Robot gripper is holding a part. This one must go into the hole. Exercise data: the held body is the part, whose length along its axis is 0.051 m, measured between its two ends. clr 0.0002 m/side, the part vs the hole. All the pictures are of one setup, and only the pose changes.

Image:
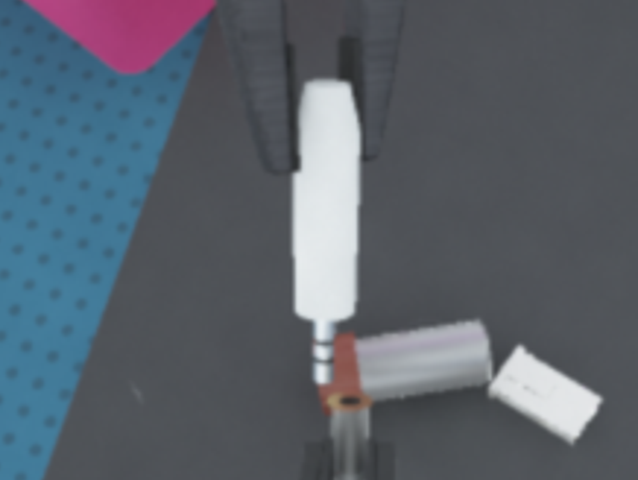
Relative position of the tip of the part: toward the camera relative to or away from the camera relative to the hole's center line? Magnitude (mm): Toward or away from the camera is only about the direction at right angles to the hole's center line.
Away, 8.1 mm

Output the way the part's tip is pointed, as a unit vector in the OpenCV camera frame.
[-0.03, 0.85, 0.53]

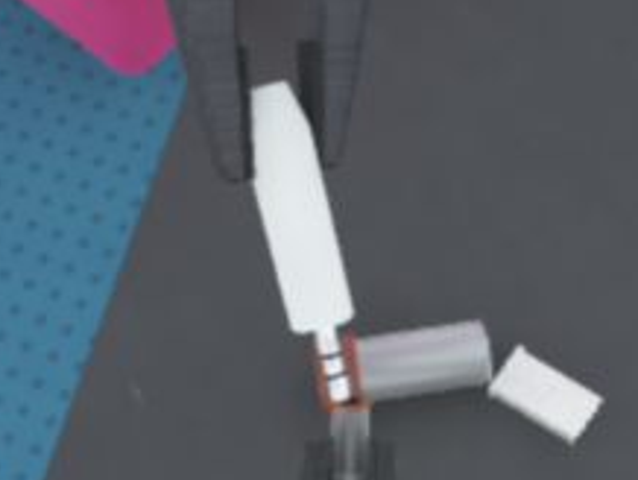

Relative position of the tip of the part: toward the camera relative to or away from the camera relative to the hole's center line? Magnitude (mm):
Toward, 3.1 mm

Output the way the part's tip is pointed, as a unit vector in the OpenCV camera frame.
[0.23, 0.89, 0.39]

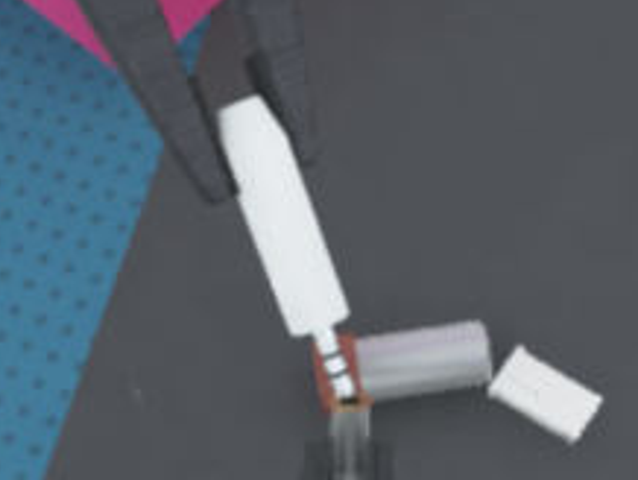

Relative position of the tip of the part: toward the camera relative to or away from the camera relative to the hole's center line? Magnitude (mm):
Away, 0.9 mm

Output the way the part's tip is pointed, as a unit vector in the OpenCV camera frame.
[0.33, 0.87, 0.37]

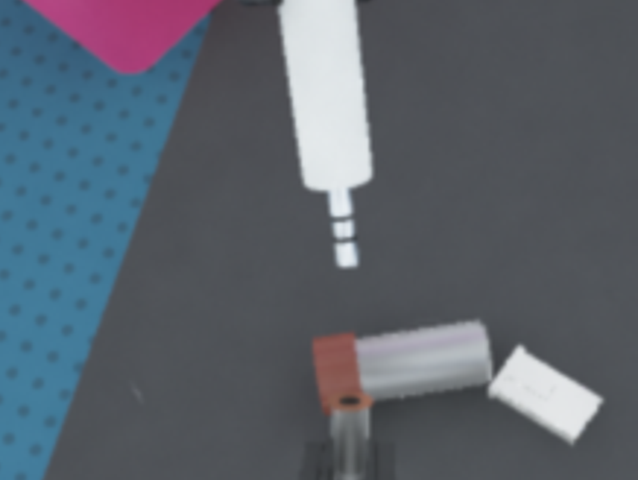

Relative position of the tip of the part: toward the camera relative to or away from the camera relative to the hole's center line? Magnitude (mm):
0.0 mm

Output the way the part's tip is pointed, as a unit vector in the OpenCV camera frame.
[0.11, 0.81, 0.57]

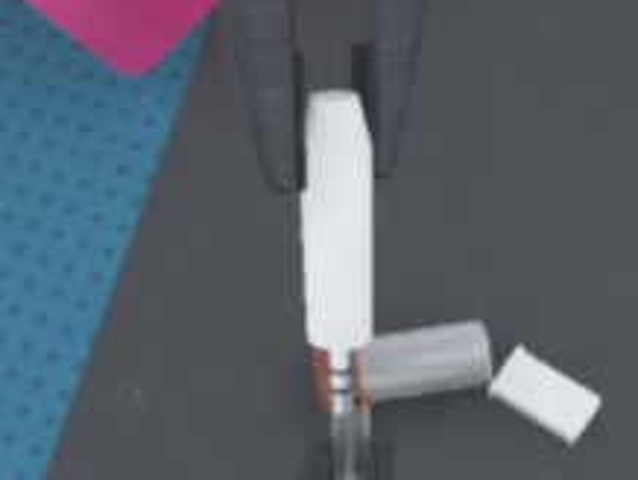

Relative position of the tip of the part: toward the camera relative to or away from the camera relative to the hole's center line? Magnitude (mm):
Toward, 5.0 mm

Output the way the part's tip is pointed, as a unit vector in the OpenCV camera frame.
[0.02, 0.84, 0.55]

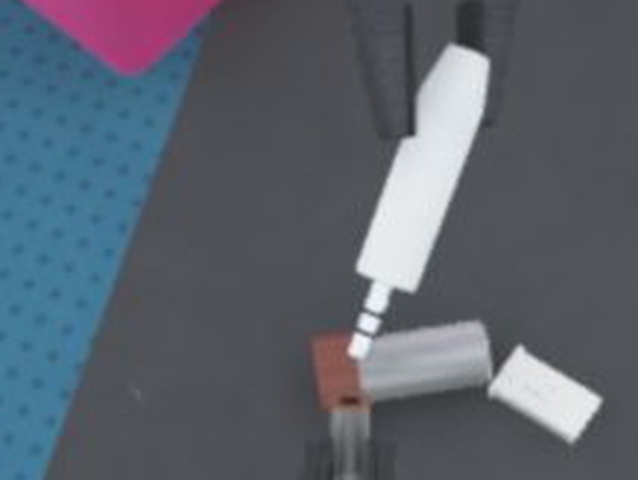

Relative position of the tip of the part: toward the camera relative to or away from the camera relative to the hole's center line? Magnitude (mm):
Away, 0.2 mm

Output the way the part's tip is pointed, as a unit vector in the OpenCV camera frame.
[-0.34, 0.89, 0.30]
